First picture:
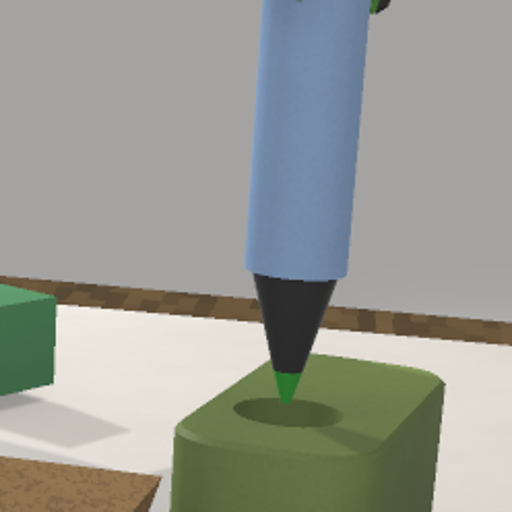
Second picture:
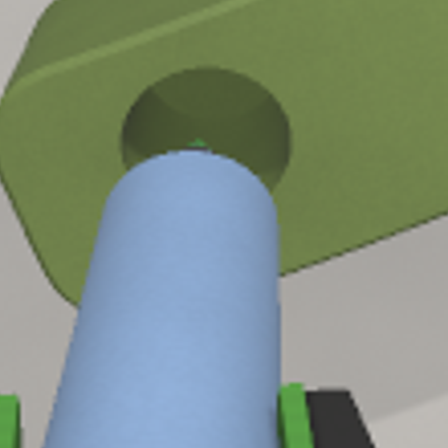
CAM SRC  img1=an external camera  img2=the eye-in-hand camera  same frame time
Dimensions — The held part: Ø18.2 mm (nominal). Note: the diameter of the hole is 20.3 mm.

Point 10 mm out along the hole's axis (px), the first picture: (293, 358)
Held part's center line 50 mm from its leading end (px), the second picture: (176, 342)
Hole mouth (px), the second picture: (205, 144)
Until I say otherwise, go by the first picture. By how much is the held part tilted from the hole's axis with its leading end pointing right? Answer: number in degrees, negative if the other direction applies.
0.1
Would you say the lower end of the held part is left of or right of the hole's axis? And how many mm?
Left, 0.8 mm
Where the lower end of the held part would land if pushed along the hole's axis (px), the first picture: (284, 412)
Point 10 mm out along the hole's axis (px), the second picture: (203, 175)
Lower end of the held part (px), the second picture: (198, 147)
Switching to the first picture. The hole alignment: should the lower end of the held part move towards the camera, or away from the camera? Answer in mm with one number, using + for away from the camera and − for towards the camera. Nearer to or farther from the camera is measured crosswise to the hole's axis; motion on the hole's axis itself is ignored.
0.5
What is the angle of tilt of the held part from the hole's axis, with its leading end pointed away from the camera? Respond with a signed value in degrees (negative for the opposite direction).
0.0
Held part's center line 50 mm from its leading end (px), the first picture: (307, 119)
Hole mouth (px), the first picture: (289, 412)
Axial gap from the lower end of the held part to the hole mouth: 1.9 mm
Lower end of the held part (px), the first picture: (285, 402)
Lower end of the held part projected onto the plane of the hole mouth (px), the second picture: (198, 142)
